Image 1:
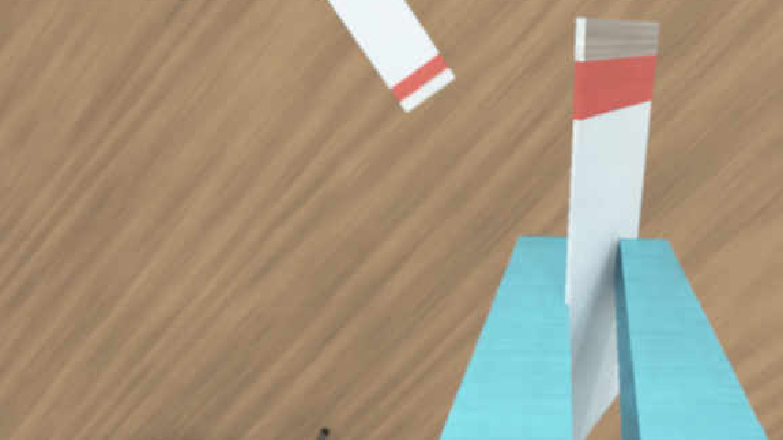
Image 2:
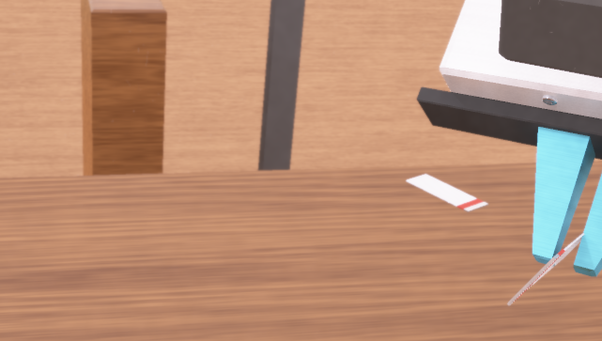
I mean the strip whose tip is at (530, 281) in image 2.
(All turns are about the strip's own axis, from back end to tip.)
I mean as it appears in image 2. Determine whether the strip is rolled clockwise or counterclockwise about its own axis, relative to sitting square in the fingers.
Clockwise
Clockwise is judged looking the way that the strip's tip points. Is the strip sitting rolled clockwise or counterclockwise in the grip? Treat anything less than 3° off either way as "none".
Counterclockwise
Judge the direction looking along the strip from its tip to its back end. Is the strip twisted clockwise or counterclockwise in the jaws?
Clockwise
